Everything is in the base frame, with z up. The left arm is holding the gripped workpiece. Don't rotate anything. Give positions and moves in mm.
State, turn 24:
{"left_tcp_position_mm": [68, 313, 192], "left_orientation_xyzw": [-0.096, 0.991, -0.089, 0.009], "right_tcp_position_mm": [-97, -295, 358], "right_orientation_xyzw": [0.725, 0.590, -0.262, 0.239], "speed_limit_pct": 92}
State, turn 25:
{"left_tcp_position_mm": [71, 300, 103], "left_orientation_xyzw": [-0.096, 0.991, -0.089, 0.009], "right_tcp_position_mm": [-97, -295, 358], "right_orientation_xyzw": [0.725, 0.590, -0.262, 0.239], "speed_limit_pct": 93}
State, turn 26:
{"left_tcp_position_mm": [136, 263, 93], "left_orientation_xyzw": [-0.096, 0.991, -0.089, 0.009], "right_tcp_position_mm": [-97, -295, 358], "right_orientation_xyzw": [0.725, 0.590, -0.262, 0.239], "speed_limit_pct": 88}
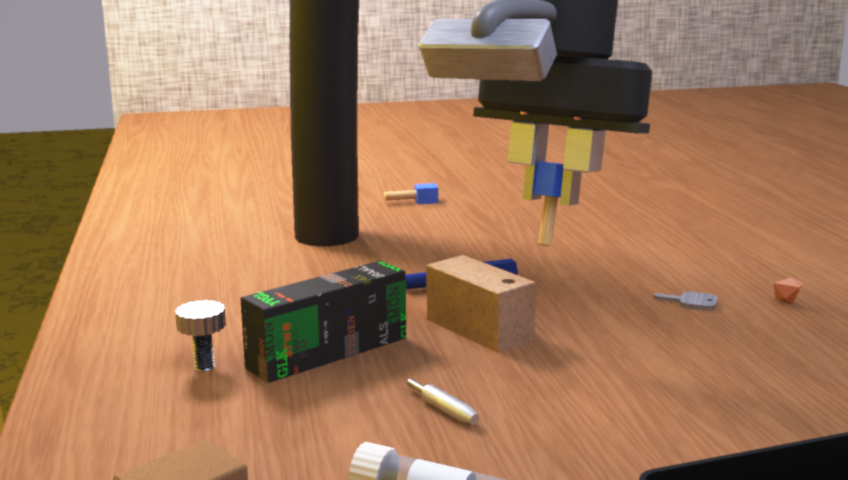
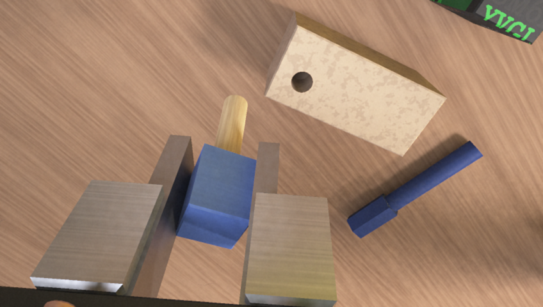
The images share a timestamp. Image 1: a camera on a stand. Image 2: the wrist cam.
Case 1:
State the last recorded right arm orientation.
[0.725, 0.590, -0.262, 0.239]

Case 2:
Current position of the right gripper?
[-97, -295, 358]
